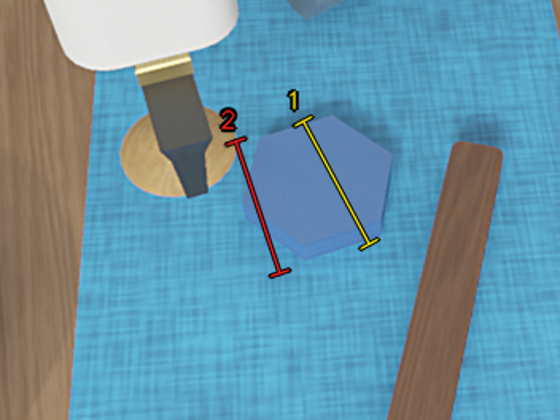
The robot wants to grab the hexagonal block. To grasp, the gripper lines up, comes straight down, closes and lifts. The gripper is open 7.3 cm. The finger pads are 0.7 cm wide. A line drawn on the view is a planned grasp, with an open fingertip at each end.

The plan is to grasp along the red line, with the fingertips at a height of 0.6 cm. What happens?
It slips out as the fingers close.
